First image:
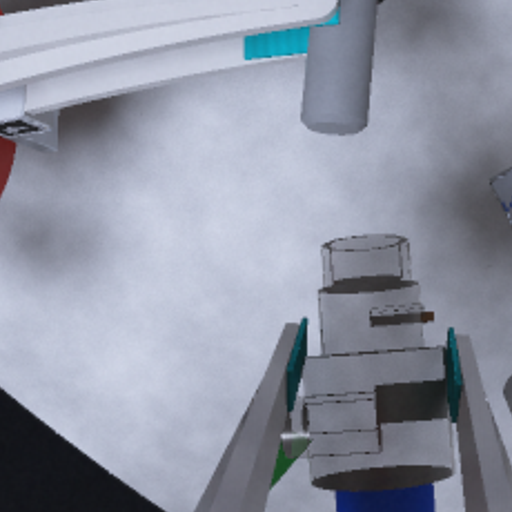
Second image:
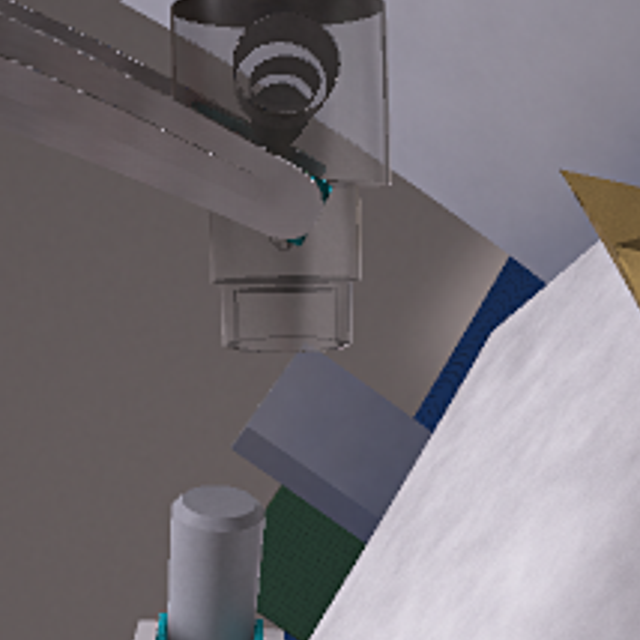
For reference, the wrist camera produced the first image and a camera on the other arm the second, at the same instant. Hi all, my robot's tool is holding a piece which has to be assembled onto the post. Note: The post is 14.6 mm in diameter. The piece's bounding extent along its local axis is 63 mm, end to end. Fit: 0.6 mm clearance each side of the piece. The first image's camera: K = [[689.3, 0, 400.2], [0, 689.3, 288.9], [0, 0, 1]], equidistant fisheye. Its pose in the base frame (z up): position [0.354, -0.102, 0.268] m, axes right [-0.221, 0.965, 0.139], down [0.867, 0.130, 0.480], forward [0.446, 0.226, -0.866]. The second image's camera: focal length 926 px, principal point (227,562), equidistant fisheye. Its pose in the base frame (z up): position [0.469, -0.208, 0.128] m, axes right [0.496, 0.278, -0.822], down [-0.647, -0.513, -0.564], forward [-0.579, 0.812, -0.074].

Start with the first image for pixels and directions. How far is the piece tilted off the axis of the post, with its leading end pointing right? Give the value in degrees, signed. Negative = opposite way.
-8.0
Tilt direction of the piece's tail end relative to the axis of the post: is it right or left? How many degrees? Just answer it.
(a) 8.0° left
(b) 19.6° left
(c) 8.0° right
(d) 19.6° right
c
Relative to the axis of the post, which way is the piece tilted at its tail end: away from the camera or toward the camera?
toward
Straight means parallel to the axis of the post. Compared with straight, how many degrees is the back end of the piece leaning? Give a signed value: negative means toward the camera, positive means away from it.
-6.5°
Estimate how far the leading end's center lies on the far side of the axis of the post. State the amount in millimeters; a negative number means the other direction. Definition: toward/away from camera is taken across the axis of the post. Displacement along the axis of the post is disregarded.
7.8
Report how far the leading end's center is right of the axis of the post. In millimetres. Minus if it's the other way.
8.7
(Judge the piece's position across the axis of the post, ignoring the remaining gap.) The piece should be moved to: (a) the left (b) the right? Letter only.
a
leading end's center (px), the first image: (364,243)
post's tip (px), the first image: (333,129)
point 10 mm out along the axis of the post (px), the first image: (329,174)
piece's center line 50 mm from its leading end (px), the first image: (382,468)
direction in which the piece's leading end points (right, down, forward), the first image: [-0.08, -0.99, 0.11]
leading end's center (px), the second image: (287,344)
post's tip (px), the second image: (219,501)
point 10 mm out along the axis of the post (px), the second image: (222,441)
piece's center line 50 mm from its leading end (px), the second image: (278,19)
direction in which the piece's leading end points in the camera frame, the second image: [0.03, 0.93, 0.36]
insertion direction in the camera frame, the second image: [-0.06, 0.87, 0.49]
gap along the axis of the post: 23.6 mm
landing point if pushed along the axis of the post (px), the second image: (274,483)
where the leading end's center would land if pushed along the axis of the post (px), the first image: (372,139)
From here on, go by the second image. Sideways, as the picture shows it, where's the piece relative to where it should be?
Too far right
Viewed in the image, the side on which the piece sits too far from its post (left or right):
Right
